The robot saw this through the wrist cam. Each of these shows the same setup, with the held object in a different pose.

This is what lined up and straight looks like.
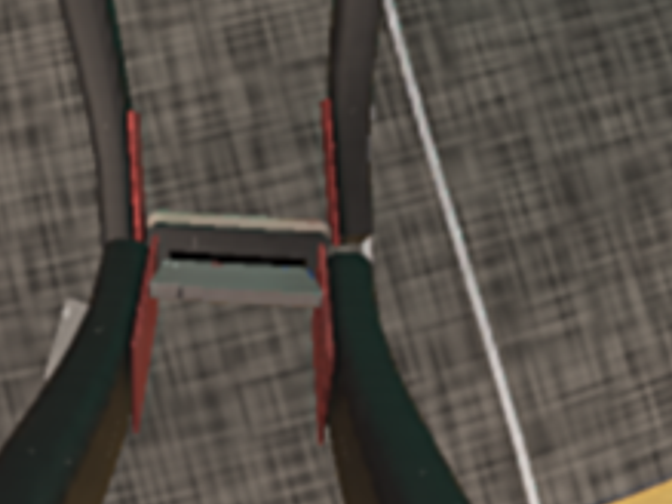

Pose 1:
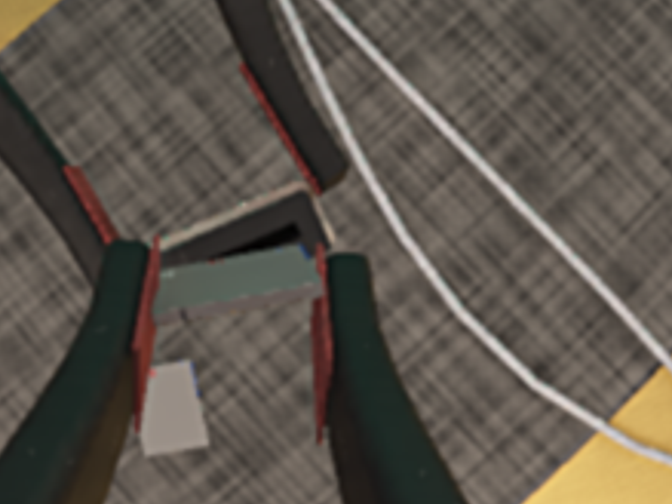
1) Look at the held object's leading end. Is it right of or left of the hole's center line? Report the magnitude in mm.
0.1 mm right

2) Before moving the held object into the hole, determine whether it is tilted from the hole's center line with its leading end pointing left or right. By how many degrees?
2° left

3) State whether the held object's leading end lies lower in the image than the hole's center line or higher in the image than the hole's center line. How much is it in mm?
0.5 mm lower

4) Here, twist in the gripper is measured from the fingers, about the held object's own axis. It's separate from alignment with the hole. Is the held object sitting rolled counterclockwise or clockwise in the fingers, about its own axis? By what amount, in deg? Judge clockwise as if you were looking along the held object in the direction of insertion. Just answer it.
14° counterclockwise

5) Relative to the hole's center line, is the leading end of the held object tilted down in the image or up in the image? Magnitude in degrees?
5° up

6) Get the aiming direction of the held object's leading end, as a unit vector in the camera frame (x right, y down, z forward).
[-0.09, 0.06, 0.99]

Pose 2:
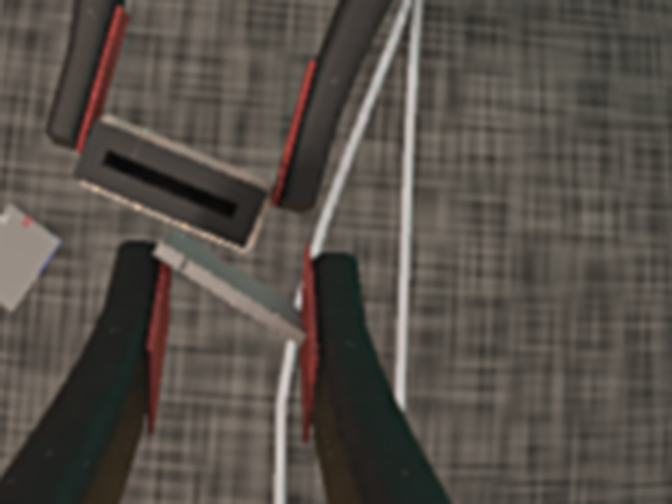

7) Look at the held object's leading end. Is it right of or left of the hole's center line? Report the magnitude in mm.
11.0 mm right

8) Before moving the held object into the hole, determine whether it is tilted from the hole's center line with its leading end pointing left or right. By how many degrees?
0°

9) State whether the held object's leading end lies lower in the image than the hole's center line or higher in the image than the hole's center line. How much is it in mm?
14.4 mm lower

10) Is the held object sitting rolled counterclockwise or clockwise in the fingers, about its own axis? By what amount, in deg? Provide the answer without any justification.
30° clockwise

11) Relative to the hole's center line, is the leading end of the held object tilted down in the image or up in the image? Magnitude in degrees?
0°

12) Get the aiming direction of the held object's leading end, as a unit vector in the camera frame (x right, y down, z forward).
[-0.06, 0.15, 0.99]

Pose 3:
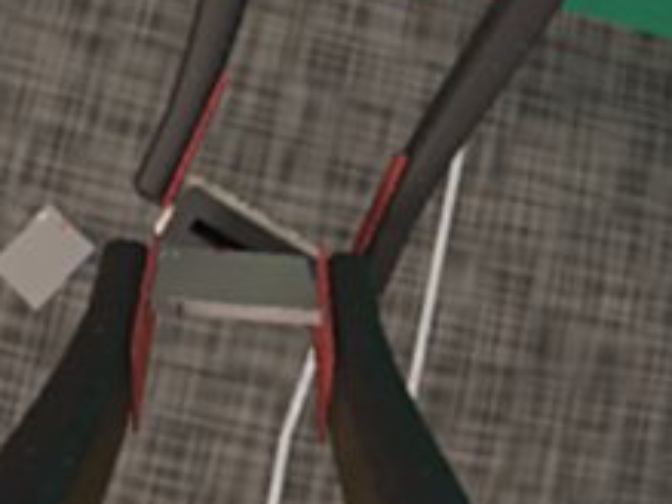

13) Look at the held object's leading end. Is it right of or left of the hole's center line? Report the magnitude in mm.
2.6 mm left

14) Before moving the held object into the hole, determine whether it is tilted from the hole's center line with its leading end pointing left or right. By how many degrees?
0°

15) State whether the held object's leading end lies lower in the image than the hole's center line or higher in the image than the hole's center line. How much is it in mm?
1.6 mm higher

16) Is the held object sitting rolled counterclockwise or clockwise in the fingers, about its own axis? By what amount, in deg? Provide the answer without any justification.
2° clockwise

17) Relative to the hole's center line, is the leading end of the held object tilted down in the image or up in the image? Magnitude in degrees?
8° up

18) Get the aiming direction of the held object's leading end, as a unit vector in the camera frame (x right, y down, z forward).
[-0.06, 0.00, 1.00]

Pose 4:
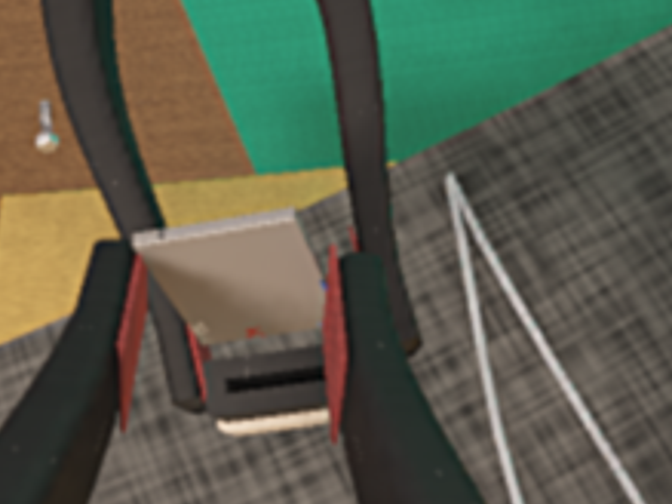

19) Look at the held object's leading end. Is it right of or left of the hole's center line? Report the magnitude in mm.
2.0 mm right

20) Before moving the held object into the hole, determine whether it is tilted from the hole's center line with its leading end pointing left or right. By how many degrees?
6° right

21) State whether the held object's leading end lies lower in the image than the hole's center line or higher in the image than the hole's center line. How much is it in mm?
3.9 mm higher

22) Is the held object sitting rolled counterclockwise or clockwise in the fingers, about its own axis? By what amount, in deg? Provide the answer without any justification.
3° counterclockwise

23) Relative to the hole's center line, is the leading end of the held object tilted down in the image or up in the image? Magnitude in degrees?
17° down

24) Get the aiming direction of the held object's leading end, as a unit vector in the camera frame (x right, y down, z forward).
[0.24, 0.69, 0.68]

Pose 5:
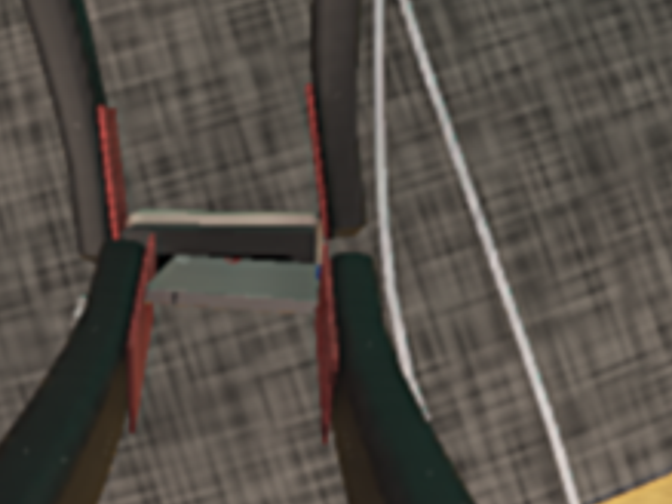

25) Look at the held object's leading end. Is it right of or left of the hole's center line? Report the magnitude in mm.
5.1 mm right

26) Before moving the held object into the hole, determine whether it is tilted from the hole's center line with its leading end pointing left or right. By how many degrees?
3° right

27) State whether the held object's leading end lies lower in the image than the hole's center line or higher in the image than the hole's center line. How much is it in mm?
0.2 mm lower

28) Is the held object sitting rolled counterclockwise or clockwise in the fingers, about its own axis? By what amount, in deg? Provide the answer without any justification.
0°

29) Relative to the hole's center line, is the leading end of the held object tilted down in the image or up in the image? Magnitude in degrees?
2° up

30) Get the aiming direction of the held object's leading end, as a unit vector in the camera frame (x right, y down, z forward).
[0.03, 0.09, 1.00]

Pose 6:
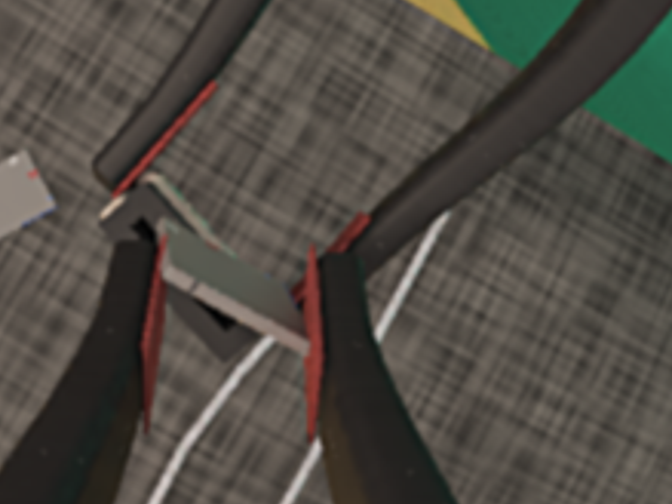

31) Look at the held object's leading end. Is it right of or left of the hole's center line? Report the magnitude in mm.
6.7 mm right

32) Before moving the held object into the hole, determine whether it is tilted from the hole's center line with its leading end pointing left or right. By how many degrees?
6° left

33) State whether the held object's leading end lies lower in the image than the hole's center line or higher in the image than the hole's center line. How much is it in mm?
3.9 mm higher

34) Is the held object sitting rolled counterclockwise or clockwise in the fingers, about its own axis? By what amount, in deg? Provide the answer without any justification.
28° clockwise

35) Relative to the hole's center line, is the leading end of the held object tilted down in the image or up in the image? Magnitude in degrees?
9° up

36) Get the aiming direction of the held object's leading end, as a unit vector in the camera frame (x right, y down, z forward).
[-0.16, -0.02, 0.99]
